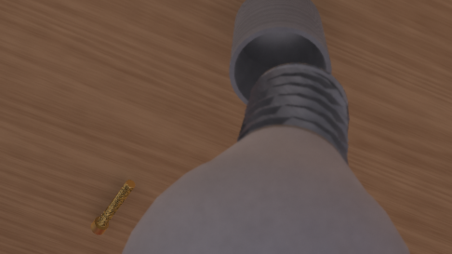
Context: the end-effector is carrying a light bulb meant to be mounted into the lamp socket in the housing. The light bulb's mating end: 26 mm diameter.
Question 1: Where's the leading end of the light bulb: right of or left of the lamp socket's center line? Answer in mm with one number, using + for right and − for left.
4.6
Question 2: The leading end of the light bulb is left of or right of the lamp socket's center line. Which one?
right
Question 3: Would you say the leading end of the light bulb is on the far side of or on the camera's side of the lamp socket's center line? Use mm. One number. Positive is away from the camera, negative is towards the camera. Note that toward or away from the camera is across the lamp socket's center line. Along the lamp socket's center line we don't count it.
-1.3
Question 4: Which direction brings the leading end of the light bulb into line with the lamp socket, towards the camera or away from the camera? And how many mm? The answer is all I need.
away, 1.3 mm
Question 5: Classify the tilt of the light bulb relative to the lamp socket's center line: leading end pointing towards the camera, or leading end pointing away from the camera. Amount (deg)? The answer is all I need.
towards, 2.7°
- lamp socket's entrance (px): [280, 73]
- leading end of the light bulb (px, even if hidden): [299, 102]
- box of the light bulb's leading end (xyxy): [255, 63, 345, 137]
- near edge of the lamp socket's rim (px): [276, 31]
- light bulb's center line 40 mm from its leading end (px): [279, 227]
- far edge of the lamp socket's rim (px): [283, 111]
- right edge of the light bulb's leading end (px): [345, 103]
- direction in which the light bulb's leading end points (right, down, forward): [0.17, -0.44, 0.88]
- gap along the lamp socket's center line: 17.6 mm
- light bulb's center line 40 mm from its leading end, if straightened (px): [312, 220]
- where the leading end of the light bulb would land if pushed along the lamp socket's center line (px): [295, 67]
